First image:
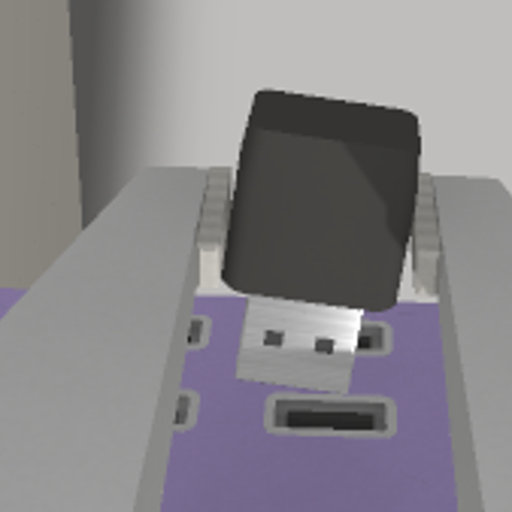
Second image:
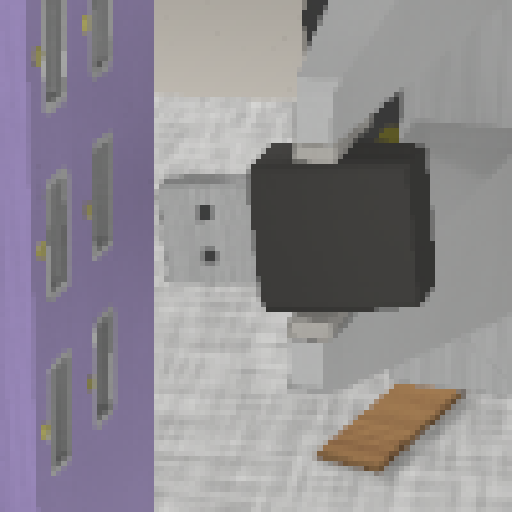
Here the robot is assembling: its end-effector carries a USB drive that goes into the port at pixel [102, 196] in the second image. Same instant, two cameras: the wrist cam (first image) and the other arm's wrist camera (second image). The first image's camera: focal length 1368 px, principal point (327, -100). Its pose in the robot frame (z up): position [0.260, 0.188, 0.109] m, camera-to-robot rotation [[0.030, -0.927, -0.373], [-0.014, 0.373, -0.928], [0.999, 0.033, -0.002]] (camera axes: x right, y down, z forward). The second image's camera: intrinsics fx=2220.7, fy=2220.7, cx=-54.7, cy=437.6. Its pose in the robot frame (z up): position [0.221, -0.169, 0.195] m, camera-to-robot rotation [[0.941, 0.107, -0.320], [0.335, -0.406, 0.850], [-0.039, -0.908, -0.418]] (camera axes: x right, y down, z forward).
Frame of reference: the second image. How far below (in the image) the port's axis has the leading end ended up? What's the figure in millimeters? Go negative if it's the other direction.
+3.1

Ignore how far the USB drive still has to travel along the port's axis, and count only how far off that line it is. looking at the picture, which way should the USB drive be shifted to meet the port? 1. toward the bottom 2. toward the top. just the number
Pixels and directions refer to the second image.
2

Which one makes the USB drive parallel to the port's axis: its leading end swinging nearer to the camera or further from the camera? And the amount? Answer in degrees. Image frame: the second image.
3° nearer

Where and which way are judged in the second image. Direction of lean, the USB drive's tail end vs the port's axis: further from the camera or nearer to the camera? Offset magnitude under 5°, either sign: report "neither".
neither

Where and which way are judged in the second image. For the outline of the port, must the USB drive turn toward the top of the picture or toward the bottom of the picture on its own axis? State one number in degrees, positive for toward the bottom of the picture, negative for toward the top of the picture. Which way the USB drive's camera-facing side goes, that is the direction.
0

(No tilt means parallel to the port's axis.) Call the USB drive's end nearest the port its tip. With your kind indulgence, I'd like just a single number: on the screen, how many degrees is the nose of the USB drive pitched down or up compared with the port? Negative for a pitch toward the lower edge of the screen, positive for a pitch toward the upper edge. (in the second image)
-7°

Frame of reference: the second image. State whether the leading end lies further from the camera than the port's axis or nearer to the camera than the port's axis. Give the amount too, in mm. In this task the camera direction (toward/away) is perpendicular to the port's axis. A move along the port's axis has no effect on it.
4.1 mm further
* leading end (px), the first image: (291, 374)
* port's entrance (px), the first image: (330, 415)
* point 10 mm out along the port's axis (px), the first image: (333, 336)
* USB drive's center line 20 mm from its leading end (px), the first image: (320, 209)
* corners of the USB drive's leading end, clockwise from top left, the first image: (237, 353), (347, 369), (347, 396), (234, 380)
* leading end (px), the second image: (167, 229)
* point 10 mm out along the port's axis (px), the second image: (183, 204)
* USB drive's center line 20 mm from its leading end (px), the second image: (332, 227)
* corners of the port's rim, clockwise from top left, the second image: (94, 151), (109, 139), (110, 239), (95, 252)
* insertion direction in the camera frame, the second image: [-0.91, -0.14, 0.39]
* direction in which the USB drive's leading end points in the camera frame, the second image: [-0.90, -0.03, 0.44]
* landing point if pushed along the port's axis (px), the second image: (110, 223)
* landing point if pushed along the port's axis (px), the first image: (290, 430)

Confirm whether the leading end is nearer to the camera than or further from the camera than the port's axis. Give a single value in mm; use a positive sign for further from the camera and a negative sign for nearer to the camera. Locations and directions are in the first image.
-2.7

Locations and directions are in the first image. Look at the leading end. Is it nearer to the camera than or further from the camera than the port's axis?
nearer
